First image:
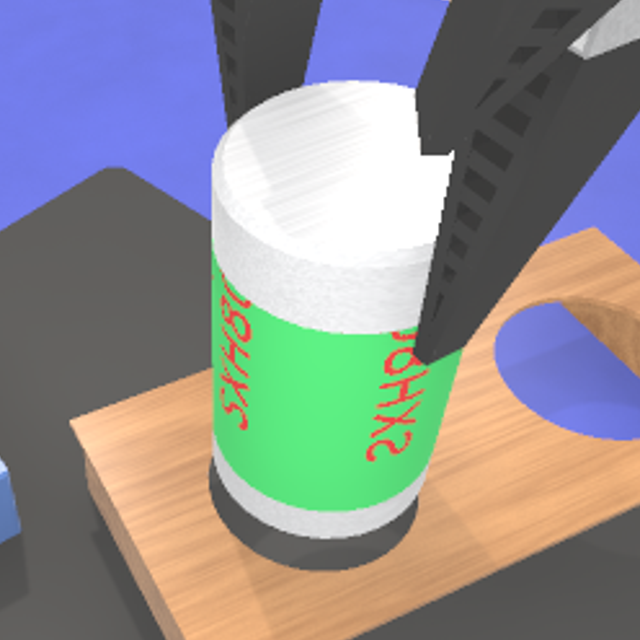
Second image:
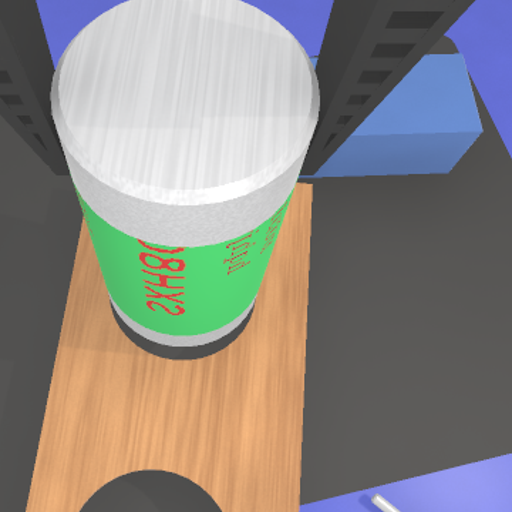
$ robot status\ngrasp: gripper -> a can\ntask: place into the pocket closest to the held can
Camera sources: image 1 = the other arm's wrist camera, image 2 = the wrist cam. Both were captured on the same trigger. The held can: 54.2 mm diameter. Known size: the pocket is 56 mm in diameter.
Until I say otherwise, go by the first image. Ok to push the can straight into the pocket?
Yes. It's lined up and straight, so push it straight in.
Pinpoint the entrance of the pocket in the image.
(312, 479)
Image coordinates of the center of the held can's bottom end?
(318, 451)
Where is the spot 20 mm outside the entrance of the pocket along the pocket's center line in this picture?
(321, 433)
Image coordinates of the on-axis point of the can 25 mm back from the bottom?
(326, 389)
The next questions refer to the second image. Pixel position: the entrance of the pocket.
(182, 288)
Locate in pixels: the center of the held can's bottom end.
(182, 276)
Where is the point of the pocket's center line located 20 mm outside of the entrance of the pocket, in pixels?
(182, 267)
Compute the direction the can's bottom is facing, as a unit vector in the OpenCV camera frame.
[-0.01, 0.35, 0.94]
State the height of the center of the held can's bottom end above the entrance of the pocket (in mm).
12
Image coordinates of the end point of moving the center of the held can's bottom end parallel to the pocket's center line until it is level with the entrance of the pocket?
(182, 288)
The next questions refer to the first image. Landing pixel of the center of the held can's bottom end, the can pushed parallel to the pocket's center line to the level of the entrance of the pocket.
(312, 479)
